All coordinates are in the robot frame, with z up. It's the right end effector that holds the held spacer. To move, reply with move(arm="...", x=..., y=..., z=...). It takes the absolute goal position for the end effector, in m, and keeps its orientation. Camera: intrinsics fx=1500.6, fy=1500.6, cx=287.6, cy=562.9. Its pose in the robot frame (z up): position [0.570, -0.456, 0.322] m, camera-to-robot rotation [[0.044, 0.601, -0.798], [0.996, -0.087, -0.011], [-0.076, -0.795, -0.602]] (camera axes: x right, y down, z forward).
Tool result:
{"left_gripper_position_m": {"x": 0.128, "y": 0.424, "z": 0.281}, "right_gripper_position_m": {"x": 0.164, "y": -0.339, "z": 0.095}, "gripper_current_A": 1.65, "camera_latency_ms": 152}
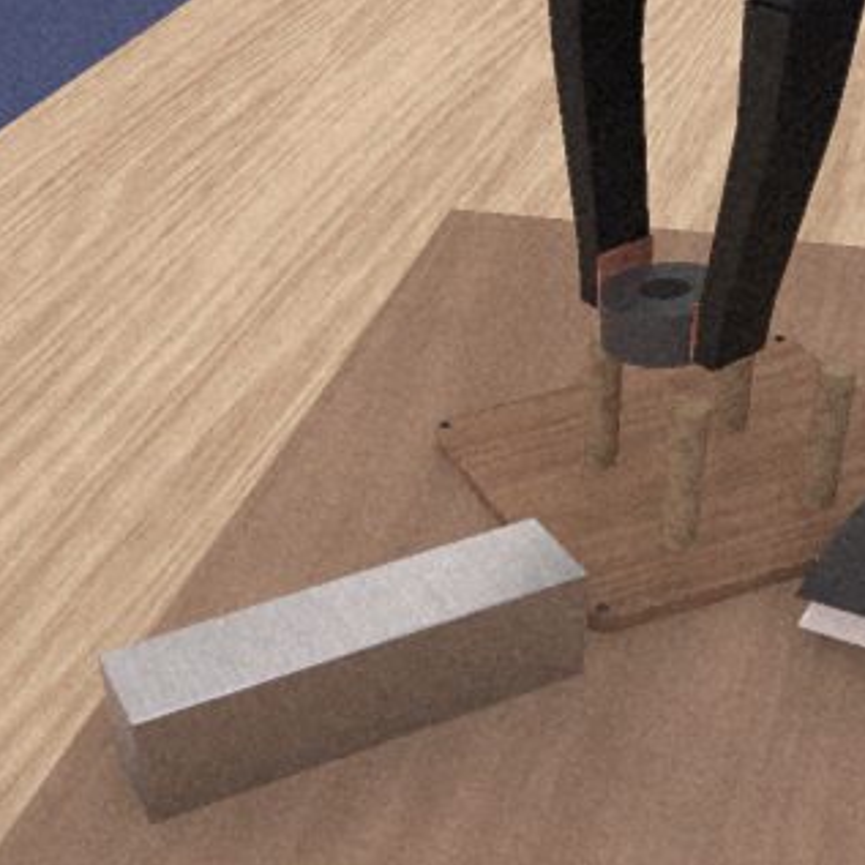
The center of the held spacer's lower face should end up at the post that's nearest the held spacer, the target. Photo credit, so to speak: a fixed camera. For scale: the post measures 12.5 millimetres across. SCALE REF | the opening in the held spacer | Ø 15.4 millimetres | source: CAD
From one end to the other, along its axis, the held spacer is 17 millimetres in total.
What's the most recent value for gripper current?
1.65 A
